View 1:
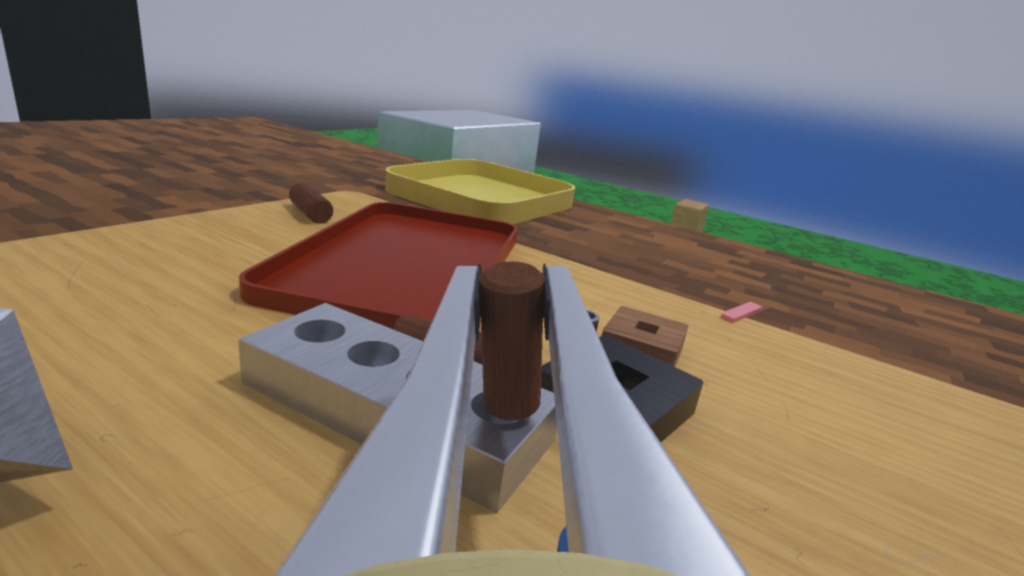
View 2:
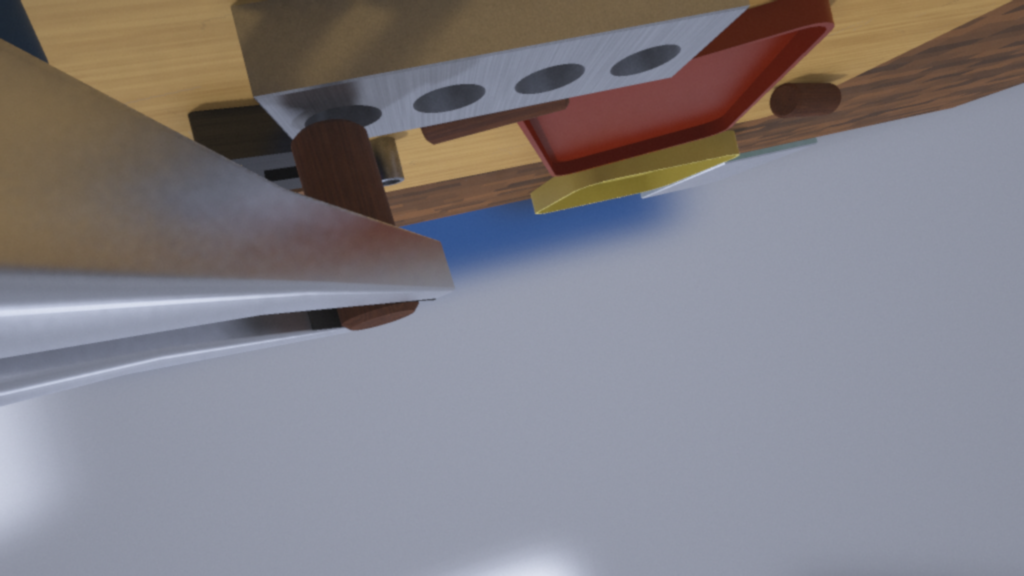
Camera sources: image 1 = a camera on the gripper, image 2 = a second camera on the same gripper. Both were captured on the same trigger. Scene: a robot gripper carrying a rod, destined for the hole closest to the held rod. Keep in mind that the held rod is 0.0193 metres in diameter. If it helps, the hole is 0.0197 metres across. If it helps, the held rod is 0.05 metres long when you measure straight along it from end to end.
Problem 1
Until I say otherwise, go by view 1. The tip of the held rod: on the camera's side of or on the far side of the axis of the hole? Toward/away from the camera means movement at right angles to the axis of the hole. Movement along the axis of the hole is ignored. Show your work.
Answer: View 1: leading end at (512,404), hole at (499,406)
View 2: leading end at (328,135), hole at (344,119)
Let g be the gap along the axis, d the offset away from view 1's camera, and s the offset to the right in view 1
s ≈ 4.1 mm
In view 1 it looks 1.3 mm out along the axis: 0.82 g + 0.57 d - 0.01 s = 1.3
In view 2 it looks -4.8 mm across the axis (right is positive): 0.48 d - 0.88 s = -4.8
Solving: g = 3.4 mm, d = -2.5 mm
Answer: Camera's side
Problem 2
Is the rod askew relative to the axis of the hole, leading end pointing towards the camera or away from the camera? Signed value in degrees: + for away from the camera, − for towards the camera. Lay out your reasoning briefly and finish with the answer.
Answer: If it were straight, the rod would be seen about 56° from end-on
It's seen about 49° from end-on
Its back end leans 56 - 49 = 7° towards the camera, so its leading end points away from the camera
Answer: 7
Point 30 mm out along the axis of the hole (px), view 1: (510,329)
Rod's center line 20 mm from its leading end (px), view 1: (512,356)
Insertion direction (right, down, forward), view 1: [-0.12, 0.92, 0.38]
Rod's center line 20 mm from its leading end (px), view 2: (349,207)
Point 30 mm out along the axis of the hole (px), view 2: (372,232)
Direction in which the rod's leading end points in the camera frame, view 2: [-0.31, -0.94, 0.12]
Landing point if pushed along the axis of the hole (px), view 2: (325,122)
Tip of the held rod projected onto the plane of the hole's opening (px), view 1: (510,412)
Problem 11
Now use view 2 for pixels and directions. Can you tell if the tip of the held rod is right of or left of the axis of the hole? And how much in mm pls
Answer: 4.8 mm left
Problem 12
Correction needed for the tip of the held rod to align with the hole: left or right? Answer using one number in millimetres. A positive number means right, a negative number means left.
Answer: 4.8
